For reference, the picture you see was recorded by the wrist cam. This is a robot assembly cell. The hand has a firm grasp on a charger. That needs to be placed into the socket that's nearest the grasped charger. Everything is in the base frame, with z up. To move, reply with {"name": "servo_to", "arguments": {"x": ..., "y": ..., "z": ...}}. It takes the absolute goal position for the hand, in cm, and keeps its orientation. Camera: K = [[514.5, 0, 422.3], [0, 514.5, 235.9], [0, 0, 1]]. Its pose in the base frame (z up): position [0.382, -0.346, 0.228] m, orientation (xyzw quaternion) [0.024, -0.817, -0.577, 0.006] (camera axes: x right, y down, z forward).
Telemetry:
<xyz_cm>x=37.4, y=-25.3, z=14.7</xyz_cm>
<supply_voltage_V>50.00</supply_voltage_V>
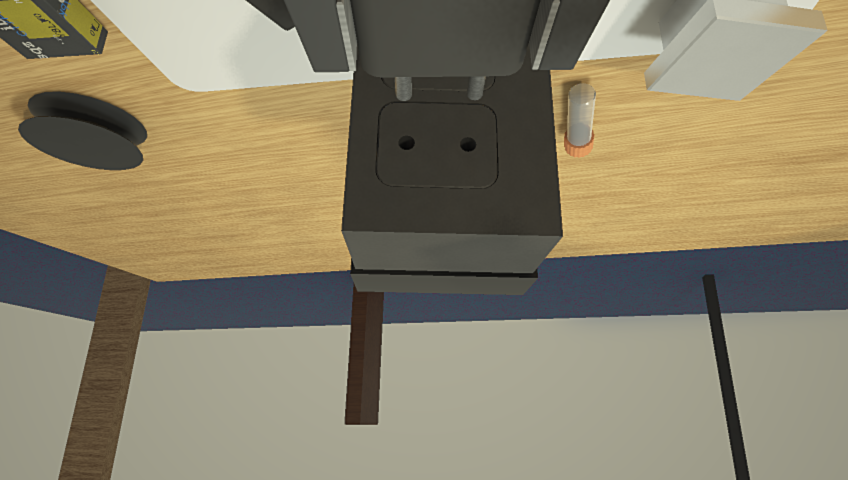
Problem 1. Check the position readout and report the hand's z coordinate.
14.7 cm
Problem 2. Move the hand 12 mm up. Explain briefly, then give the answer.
Now at x=37.4, y=-25.3, z=14.7
Move by x=0.0, y=0.0, z=1.2
x: 37.4 + 0.0 = 37.4
y: -25.3 + 0.0 = -25.3
z: 14.7 + 1.2 = 15.9
=> {"name": "servo_to", "arguments": {"x": 37.4, "y": -25.3, "z": 15.9}}
